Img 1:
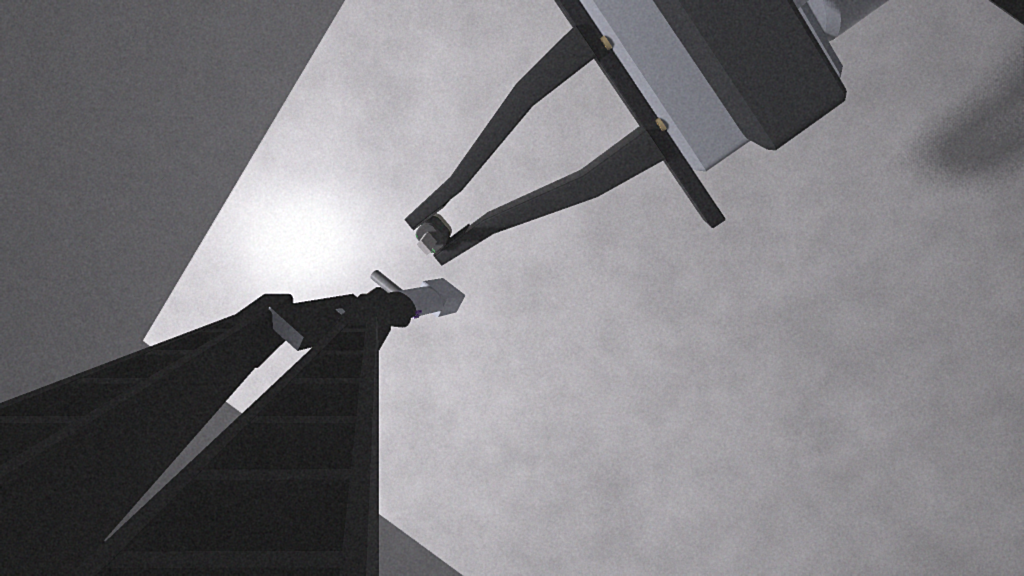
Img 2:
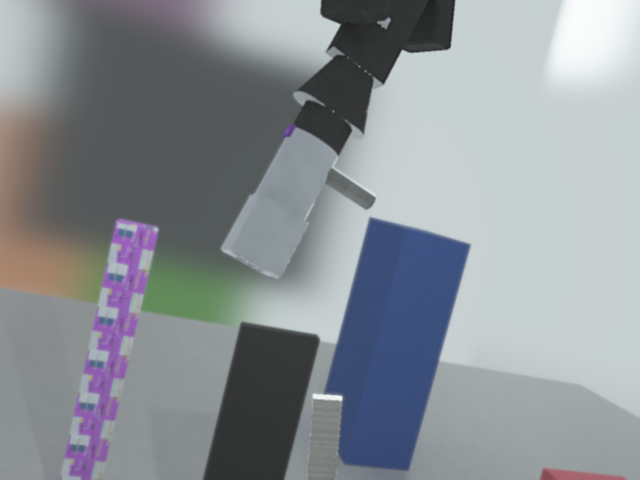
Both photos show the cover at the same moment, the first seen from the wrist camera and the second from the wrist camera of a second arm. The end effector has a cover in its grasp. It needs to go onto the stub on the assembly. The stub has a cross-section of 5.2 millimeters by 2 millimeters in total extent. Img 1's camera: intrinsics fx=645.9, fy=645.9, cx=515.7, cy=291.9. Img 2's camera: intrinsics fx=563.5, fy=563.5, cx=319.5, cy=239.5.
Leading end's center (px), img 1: [449, 295]
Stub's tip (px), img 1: [423, 248]
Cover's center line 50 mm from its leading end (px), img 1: [340, 317]
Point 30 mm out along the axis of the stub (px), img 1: [410, 267]
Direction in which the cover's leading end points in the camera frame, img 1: [0.45, -0.11, 0.89]
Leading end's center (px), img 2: [249, 264]
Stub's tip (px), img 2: [327, 397]
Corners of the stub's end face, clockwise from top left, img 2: [313, 394], [341, 396], [342, 400], [313, 398]
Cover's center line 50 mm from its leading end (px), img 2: [376, 27]
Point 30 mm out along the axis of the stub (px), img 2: [340, 230]
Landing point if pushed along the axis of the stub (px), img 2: [241, 395]
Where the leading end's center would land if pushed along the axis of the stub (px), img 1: [455, 277]
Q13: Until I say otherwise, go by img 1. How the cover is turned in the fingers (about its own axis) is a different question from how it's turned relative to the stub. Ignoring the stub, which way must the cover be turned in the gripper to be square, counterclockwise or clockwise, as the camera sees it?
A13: It must be turned counterclockwise in the gripper.
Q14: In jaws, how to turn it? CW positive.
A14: -31°
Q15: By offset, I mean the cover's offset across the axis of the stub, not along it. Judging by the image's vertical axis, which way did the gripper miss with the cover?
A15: Down
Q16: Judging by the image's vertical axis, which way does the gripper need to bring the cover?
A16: Up
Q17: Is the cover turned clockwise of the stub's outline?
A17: No.
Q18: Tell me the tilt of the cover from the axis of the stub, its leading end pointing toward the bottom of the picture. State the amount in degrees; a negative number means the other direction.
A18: 7
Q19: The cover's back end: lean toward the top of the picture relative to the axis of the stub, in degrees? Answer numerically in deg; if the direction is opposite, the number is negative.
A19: 7
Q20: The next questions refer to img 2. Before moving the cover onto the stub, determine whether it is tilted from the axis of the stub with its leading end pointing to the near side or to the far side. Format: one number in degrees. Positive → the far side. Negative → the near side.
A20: -16
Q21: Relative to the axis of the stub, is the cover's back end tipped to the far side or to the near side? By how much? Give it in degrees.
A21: Far side, 16°
